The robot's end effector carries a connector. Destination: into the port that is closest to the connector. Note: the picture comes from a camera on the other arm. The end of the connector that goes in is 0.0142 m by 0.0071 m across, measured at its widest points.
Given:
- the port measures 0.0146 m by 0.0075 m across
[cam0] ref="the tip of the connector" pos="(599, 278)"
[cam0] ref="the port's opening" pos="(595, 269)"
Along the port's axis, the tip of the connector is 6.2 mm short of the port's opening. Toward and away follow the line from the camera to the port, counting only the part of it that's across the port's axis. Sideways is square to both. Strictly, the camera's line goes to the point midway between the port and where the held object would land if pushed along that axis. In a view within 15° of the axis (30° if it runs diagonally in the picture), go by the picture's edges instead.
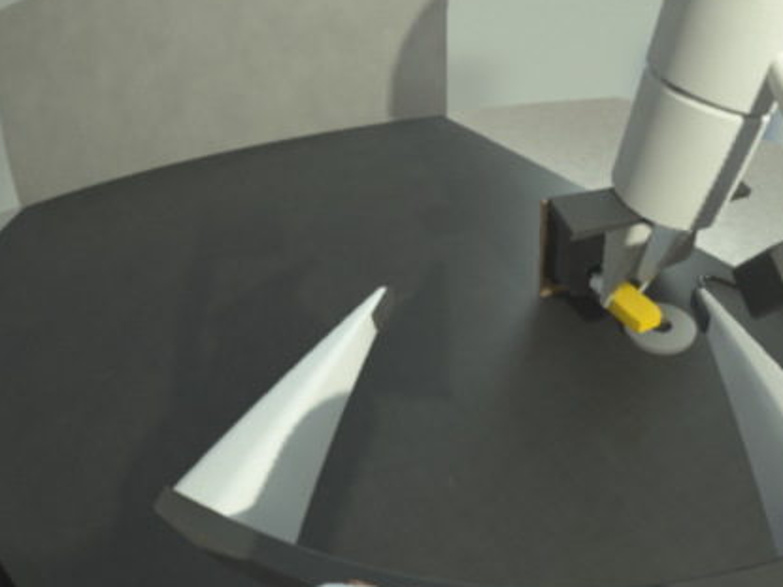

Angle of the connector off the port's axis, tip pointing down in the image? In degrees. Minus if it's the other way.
0
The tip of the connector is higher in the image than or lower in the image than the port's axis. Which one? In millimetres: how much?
2.7 mm lower
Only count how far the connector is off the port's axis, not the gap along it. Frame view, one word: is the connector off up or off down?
down
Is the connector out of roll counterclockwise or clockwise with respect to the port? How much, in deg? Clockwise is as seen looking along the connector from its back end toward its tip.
Unclear from this view: somewhere between 15° clockwise and 17° counterclockwise. I'd look again from closer, or from another side.
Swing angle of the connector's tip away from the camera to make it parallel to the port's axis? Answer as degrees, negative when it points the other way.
0
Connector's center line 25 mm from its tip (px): (621, 298)
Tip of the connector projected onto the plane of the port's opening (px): (594, 274)
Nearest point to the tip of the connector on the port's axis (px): (600, 274)
